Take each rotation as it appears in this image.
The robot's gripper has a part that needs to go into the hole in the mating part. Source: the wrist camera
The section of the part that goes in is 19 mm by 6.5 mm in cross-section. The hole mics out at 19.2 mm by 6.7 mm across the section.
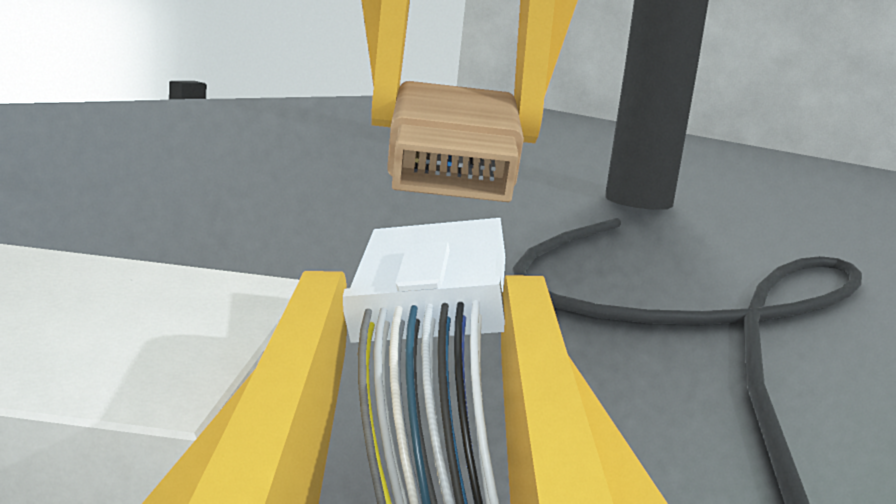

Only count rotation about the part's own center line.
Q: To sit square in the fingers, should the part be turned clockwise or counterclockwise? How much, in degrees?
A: 9.4° clockwise
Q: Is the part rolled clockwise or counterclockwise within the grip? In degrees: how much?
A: 9.4° counterclockwise
